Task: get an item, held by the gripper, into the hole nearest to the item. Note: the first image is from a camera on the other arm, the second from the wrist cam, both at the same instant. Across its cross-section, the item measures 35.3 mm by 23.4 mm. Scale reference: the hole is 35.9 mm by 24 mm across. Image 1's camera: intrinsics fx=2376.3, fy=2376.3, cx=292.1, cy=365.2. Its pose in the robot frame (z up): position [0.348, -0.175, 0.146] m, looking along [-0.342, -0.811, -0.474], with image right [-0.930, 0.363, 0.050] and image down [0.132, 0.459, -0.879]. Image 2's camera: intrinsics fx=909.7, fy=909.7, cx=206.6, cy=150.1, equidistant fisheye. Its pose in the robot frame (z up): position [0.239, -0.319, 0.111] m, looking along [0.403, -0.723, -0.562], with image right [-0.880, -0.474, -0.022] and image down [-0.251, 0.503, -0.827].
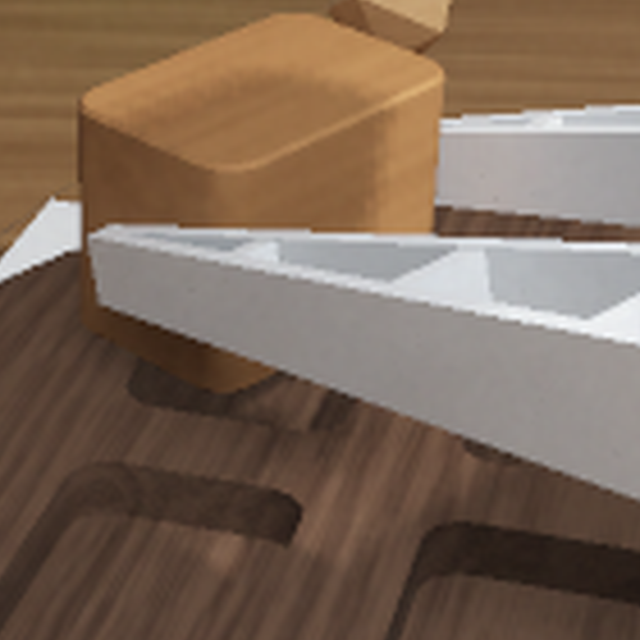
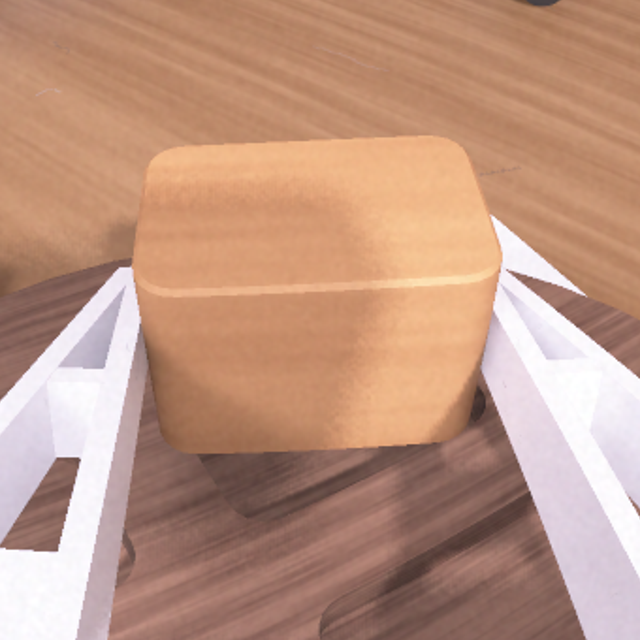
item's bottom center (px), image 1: (257, 301)
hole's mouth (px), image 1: (268, 341)
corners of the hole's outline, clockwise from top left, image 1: (207, 258), (407, 288), (339, 437), (114, 400)
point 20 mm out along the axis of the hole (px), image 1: (277, 174)
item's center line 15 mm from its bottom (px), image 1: (261, 177)
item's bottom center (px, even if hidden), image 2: (311, 372)
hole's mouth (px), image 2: (329, 402)
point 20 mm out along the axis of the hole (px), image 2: (342, 283)
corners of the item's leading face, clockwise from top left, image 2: (172, 311), (439, 298), (470, 438), (162, 453)
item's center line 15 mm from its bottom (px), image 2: (313, 282)
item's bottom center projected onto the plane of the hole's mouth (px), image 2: (309, 404)
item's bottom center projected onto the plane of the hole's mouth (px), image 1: (255, 350)
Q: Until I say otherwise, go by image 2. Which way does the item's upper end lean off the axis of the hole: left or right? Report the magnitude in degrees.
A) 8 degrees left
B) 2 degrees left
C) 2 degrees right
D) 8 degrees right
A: B
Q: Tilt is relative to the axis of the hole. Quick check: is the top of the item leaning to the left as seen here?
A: Yes.
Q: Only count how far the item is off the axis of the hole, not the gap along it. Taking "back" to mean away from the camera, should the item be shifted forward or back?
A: back
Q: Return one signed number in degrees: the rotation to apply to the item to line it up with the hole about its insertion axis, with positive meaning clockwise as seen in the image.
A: -28
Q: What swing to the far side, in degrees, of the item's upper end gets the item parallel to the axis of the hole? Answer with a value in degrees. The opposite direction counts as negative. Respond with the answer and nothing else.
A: 2
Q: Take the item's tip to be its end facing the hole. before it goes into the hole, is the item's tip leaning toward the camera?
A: no
